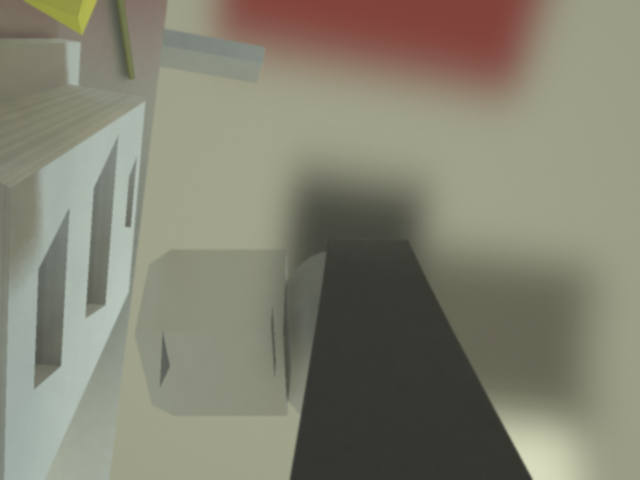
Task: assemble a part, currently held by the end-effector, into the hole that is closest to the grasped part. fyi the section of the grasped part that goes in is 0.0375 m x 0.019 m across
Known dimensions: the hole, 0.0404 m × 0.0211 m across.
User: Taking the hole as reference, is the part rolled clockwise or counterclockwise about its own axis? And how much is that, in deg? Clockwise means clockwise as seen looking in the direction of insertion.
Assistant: counterclockwise, 17°
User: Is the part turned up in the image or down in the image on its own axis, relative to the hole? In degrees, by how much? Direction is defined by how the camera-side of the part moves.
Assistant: down, 17°
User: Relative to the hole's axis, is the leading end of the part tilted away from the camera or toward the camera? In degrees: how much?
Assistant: away, 11°
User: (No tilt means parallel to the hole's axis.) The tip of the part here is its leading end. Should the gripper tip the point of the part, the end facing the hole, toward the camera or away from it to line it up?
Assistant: Toward the camera
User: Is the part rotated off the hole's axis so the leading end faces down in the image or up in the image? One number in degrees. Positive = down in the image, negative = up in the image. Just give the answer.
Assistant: 6
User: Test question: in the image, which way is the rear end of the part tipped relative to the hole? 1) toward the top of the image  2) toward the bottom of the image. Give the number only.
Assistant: 1
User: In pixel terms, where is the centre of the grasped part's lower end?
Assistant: (152, 343)
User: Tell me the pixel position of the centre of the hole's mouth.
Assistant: (51, 309)
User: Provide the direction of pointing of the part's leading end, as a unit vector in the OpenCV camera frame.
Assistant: [-1.00, 0.00, 0.00]
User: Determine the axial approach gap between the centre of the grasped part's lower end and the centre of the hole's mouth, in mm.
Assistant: 22.0 mm
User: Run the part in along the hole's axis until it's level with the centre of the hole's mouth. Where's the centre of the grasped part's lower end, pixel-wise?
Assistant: (47, 333)
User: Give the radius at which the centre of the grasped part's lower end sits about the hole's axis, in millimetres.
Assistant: 5.2 mm
